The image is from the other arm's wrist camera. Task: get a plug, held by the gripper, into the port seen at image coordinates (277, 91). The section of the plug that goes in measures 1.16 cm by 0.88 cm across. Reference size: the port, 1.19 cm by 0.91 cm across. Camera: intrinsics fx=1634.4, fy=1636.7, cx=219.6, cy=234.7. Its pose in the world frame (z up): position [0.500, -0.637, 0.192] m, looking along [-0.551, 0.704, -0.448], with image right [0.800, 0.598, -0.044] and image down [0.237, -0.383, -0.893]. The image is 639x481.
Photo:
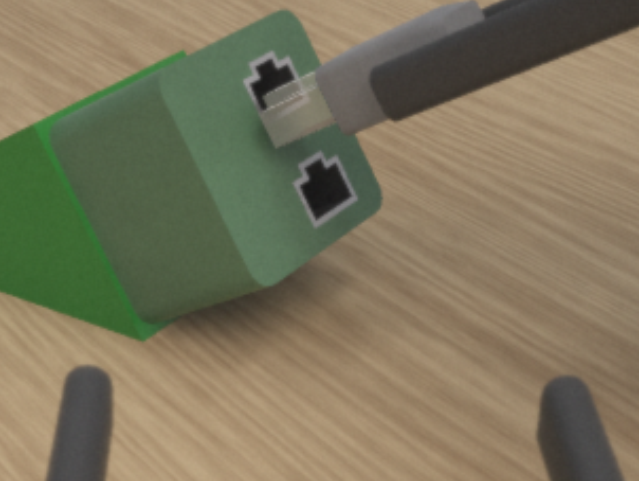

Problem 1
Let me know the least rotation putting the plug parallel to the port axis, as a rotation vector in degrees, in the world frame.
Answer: [3, 0, -5]
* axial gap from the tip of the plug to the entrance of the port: 3 mm

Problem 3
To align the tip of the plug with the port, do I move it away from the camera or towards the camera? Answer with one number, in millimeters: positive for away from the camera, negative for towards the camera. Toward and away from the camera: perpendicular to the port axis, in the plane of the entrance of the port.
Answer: 5

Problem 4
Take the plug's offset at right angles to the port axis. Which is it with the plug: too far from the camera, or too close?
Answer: Too close to the camera, 5 mm.

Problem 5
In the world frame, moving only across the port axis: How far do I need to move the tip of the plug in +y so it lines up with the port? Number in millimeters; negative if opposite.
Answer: 5
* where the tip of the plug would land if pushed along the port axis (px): (272, 125)

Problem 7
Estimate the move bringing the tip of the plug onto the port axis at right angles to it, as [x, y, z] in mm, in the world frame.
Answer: [-2.5, 5.2, 4.3]

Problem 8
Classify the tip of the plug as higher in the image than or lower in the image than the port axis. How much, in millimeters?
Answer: lower, 5 mm

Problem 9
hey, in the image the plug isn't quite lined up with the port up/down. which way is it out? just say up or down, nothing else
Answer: down
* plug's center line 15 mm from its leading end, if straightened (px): (344, 94)

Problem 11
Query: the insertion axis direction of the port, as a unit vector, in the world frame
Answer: [-0.86, 0.00, -0.51]
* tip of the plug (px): (283, 121)

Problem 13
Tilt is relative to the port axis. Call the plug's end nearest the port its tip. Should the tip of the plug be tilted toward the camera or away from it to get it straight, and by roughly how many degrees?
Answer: Away from the camera, 5°

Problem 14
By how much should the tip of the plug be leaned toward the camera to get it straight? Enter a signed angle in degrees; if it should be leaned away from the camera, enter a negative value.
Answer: -5°
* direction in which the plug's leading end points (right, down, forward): [-0.72, 0.29, 0.63]
